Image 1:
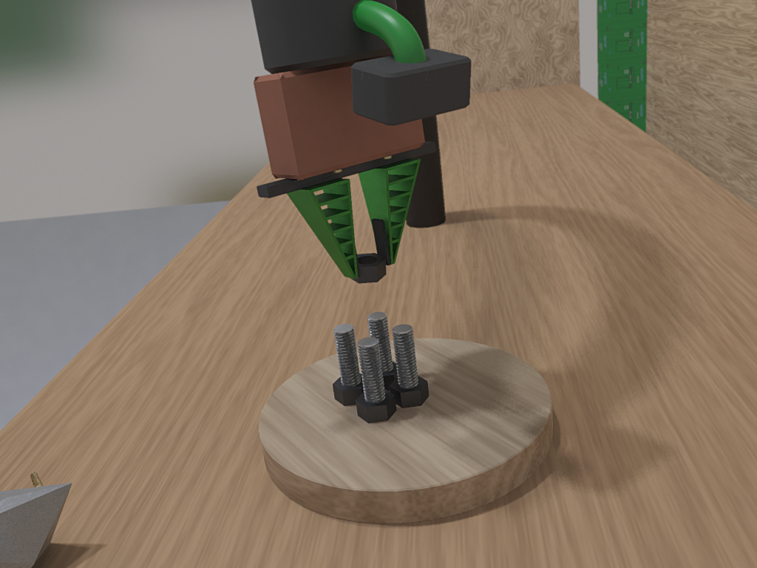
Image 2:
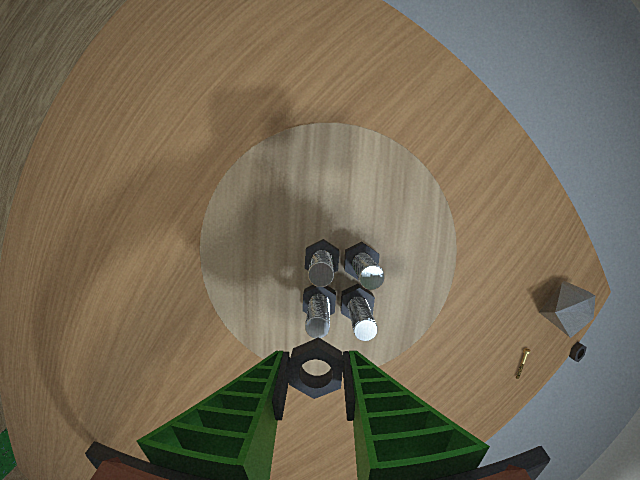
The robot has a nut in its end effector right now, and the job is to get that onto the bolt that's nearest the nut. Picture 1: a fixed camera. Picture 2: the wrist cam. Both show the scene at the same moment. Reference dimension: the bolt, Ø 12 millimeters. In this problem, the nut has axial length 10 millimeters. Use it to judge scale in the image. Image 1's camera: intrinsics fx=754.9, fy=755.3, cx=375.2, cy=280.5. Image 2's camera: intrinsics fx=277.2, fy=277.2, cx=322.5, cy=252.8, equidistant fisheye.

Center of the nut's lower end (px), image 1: [367, 276]
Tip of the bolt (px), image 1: [376, 315]
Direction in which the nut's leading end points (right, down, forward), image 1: [0.05, 0.90, 0.42]
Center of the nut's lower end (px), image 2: [316, 362]
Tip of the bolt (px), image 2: [317, 328]
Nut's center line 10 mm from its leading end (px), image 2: [315, 374]
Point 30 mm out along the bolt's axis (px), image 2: [315, 361]
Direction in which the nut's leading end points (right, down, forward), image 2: [0.01, -0.06, 1.00]
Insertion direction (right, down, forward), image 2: [0.01, -0.16, 0.99]
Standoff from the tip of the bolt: 24.0 mm
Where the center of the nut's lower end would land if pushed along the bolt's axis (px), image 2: [318, 336]
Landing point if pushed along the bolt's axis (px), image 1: [372, 314]

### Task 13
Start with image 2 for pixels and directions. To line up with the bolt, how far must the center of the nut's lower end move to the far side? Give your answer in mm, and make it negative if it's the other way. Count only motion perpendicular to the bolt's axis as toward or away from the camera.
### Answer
-4.1

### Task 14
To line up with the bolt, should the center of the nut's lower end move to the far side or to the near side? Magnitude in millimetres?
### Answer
Near side, 4.1 mm

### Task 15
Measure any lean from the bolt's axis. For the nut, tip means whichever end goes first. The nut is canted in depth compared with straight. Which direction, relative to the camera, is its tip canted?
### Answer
Away from the camera

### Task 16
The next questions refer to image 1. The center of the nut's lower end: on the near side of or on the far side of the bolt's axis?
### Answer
Far side

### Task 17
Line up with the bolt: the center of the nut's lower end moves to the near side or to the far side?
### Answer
Near side

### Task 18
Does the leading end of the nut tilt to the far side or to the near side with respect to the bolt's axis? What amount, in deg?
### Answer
Far side, 5°
